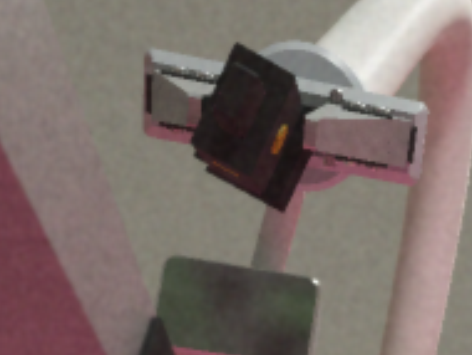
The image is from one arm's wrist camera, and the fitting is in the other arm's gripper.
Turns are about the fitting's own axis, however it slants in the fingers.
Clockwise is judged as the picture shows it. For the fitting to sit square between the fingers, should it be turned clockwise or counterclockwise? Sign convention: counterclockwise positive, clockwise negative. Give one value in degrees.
18.6
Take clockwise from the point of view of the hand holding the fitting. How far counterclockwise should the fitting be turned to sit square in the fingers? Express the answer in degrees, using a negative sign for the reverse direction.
-18.6
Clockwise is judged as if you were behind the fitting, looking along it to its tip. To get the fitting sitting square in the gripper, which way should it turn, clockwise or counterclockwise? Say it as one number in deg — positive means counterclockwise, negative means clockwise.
-18.6
